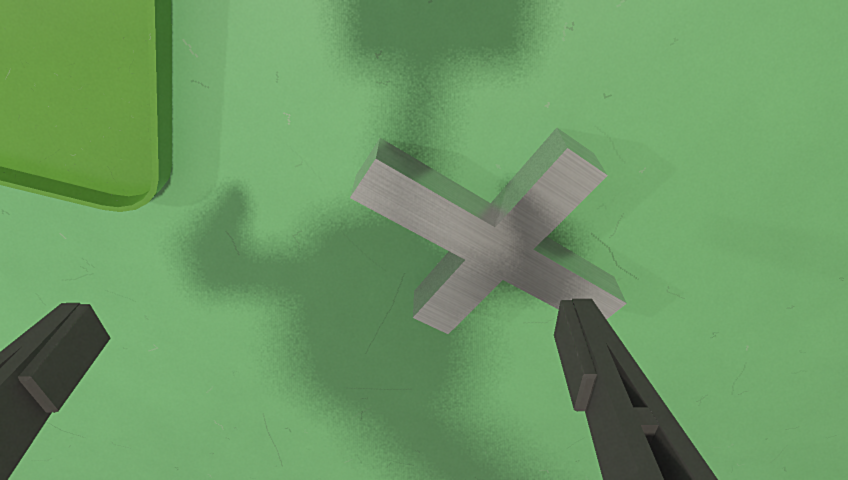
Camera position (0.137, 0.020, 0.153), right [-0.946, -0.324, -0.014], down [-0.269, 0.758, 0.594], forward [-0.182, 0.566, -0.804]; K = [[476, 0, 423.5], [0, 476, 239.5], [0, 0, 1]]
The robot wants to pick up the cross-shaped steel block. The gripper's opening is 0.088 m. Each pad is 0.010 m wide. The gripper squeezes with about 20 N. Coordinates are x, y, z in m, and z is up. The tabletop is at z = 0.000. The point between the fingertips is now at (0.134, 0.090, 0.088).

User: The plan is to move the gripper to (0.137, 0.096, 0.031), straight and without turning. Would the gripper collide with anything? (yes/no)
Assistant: no

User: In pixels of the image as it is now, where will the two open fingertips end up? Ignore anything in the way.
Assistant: (201, 192) and (497, 187)
